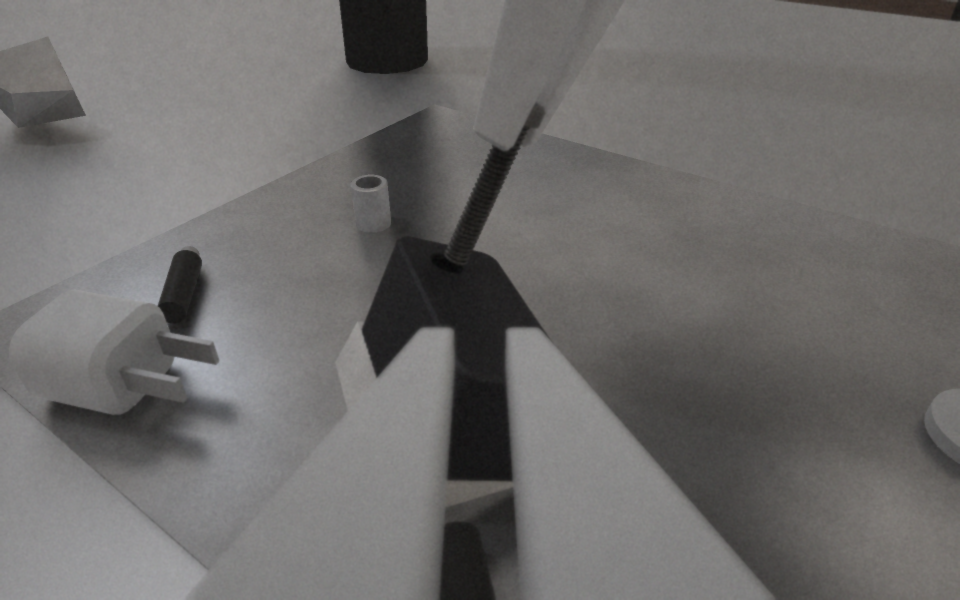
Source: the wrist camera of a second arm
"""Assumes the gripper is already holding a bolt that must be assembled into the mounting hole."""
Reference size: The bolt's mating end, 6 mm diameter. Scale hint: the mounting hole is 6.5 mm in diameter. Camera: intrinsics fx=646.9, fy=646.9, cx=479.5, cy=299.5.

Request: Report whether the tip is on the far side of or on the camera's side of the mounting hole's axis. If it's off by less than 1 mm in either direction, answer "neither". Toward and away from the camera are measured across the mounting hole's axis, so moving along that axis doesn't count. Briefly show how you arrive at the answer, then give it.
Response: Tip at (455, 258), mounting hole at (446, 263)
Gap along the axis ≈ 0.1 mm
Pushed straight in, it lands at (455, 259)
Its miss has a component of 7.3 px away from the camera
Scale that way ≈ 1.77 px/mm
Offset = 7.3 / 1.77 = 4.1 mm
Answer: far side
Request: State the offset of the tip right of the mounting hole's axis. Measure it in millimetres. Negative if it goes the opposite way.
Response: 1.4
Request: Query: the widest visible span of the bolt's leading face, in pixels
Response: 25 px
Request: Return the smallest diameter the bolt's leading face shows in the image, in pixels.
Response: 10 px
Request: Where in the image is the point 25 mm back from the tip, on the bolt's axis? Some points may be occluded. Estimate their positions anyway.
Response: (499, 161)
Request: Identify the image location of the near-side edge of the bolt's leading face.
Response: (453, 263)
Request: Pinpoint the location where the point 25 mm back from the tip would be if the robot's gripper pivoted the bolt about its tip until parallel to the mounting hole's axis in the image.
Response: (499, 161)
